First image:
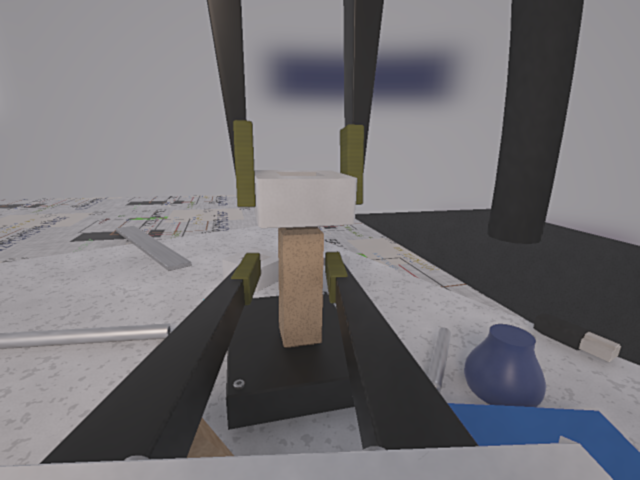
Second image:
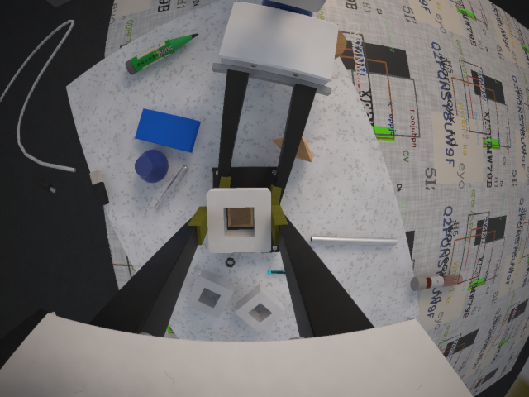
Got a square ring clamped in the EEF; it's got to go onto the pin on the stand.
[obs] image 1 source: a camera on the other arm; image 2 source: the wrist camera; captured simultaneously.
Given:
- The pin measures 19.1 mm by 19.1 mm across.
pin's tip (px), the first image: (300, 225)
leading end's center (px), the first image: (299, 216)
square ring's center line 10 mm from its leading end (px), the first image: (299, 195)
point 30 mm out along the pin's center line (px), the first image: (300, 161)
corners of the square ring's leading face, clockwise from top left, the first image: (253, 208), (329, 206), (355, 224), (258, 228)
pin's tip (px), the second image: (240, 214)
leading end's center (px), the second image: (240, 216)
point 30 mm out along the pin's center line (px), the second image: (238, 224)
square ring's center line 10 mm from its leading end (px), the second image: (239, 219)
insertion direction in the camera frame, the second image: [-0.04, -0.12, 0.99]
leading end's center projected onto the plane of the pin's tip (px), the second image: (240, 215)
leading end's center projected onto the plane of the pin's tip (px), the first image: (299, 225)
